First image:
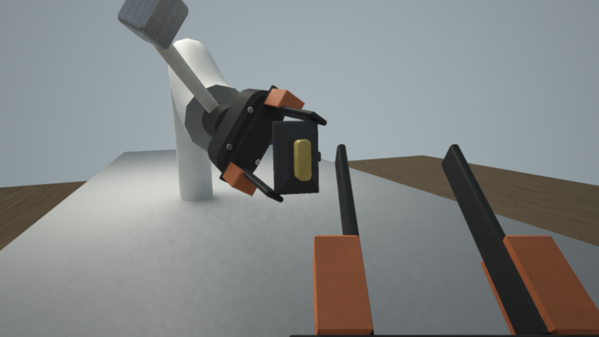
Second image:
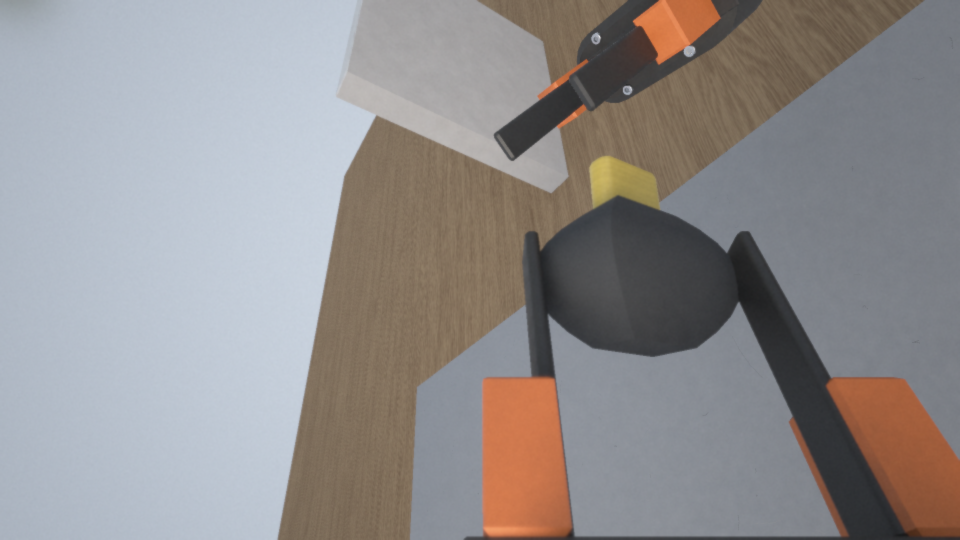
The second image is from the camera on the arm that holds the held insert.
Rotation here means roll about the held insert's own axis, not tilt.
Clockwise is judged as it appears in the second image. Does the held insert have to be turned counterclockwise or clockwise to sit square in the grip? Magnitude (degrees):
31.3 degrees counterclockwise

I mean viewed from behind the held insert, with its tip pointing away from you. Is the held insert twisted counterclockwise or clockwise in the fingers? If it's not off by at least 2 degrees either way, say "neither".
clockwise
